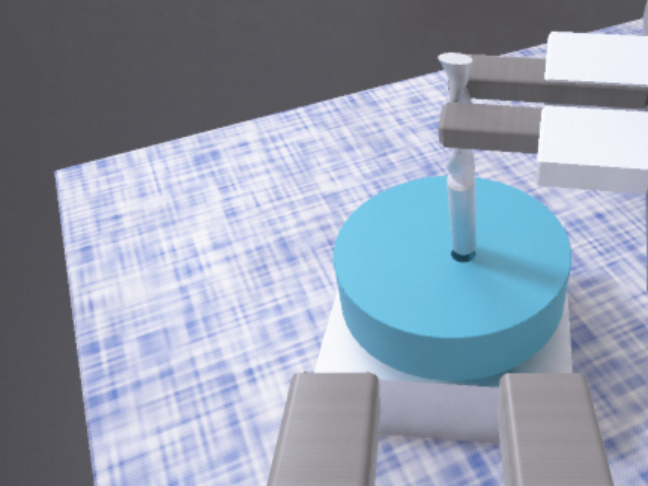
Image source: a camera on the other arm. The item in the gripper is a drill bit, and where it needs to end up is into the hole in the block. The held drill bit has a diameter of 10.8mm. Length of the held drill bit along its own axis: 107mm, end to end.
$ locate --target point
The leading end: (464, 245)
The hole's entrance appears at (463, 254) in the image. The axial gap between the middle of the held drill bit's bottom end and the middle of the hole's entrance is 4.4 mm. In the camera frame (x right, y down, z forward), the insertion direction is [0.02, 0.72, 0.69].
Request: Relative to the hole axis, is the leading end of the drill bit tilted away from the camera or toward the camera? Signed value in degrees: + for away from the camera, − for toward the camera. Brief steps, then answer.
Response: If it were straight, the drill bit would be seen about 47° from end-on
It's seen about 33° from end-on
Its rear end leans 47 - 33 = 14° toward the camera, so its leading end points away from the camera
Answer: 14
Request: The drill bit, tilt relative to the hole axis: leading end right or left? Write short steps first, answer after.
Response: Leading end at (464, 245)
50 mm back along its center line: (460, 174)
If it were straight, that would be at (465, 151)
The difference has a component of 4.2 px left
At about 2.6 px/mm, that's 4.2 / 2.6 = 1.6 mm
Its rear end leans asin(1.6 / 50) = 2° that way, so its leading end points right
Answer: Right
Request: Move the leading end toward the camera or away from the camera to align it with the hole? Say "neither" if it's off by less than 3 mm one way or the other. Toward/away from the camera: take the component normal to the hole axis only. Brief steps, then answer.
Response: Leading end at (464, 245), hole at (463, 254)
Gap along the axis ≈ 4.4 mm
Pushed straight in, it lands at (464, 253)
Its miss has a component of 1.0 px away from the camera
Scale that way ≈ 1.53 px/mm
Offset = 1.0 / 1.53 = 0.7 mm
Answer: neither
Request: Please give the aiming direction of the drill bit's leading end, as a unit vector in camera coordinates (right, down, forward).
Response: [0.07, 0.52, 0.85]
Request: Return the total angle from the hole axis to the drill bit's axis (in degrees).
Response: 15 degrees
